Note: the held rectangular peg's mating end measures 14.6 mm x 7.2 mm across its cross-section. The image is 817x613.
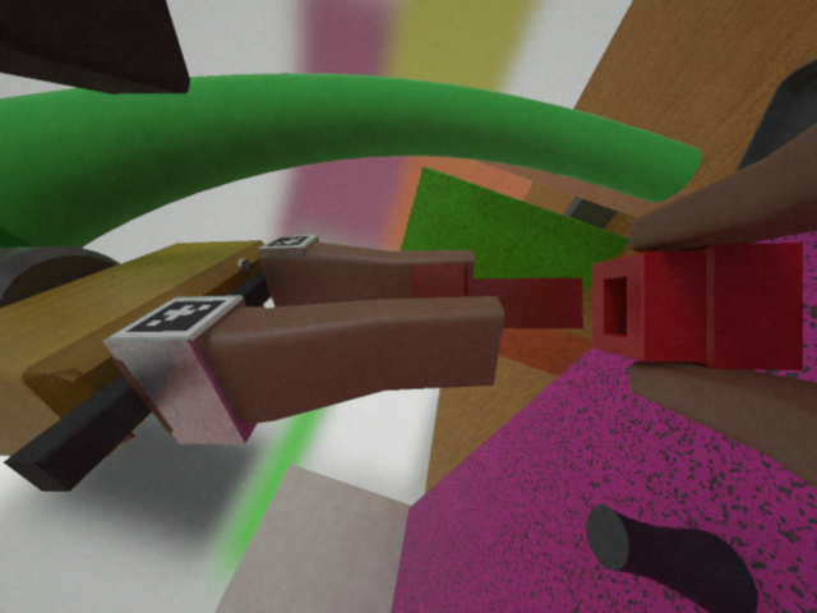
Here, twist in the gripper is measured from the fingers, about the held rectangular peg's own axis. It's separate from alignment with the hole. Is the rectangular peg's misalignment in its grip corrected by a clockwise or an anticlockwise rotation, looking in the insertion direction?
Clockwise

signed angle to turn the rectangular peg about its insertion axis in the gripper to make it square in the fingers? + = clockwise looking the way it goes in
+31°

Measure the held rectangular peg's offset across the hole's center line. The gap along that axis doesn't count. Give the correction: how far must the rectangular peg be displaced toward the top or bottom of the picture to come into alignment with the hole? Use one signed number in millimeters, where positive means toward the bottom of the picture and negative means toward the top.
+0.8 mm

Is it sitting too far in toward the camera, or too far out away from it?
Too far out away from it

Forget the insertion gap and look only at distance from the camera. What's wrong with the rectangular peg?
Too far from the camera.
